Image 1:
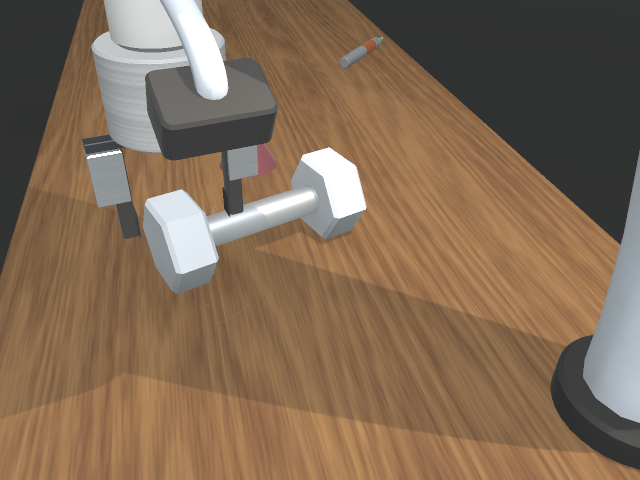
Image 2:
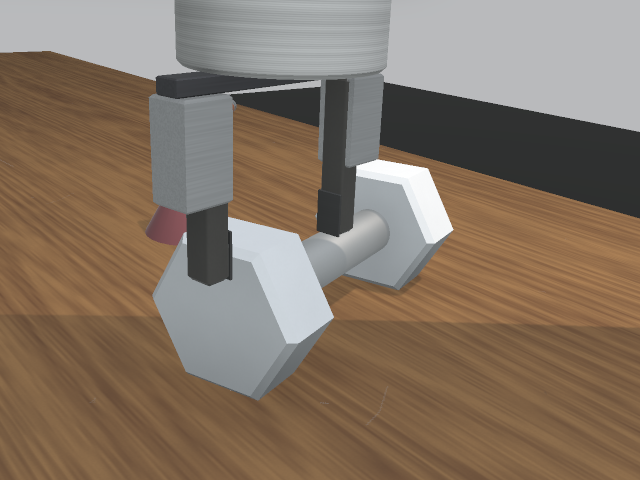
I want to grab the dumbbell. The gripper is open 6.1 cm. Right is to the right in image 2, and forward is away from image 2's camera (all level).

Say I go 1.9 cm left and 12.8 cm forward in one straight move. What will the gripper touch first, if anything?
The dumbbell
